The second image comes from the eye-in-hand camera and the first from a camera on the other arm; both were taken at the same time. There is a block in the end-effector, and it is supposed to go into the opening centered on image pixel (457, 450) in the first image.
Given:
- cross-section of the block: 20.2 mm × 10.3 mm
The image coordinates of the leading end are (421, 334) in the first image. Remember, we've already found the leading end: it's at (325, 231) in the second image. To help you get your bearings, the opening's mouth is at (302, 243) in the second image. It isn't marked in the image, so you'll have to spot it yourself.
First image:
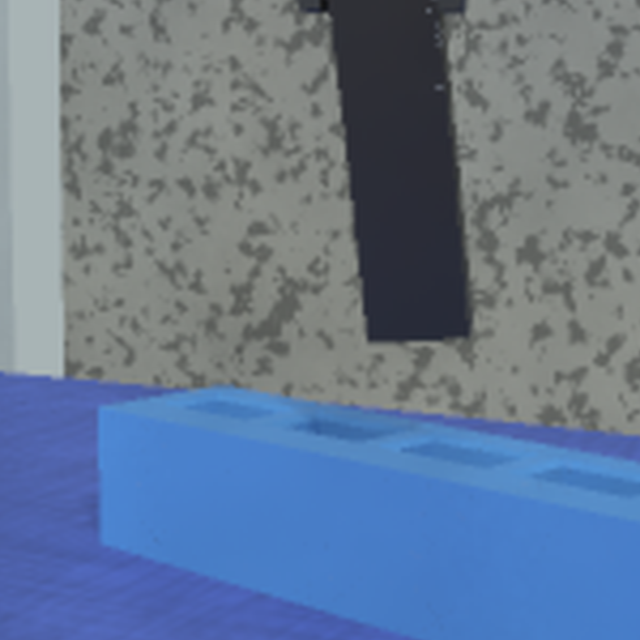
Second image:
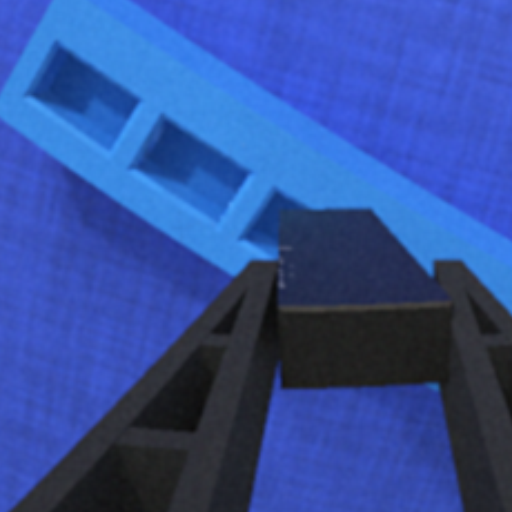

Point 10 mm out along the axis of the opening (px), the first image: (459, 402)
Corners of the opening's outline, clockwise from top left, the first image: (385, 446), (433, 435), (531, 454), (484, 466)
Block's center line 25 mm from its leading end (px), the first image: (408, 210)
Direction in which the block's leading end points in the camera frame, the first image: [0.13, 0.92, 0.37]
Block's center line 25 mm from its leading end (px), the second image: (332, 251)
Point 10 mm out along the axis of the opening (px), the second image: (299, 256)
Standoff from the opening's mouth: 25.4 mm
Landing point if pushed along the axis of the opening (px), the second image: (328, 200)
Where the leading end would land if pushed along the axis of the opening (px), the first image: (418, 460)

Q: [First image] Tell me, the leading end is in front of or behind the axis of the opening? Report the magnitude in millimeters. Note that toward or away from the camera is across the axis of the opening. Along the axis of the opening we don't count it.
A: In front, 11.0 mm

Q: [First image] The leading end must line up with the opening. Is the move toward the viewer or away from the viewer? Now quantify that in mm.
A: Away, 11.0 mm

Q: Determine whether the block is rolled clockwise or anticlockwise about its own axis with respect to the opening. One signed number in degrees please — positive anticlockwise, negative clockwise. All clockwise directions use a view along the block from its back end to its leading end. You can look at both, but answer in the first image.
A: 33

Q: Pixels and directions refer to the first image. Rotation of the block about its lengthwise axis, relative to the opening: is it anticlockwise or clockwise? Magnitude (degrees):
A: Anticlockwise, 33°

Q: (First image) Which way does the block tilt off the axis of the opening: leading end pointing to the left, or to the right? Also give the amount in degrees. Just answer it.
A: Right, 6°

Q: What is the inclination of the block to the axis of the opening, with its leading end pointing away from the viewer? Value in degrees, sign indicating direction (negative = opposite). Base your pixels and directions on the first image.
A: 8

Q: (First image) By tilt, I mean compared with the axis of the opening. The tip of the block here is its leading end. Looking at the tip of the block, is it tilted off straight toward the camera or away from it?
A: Away
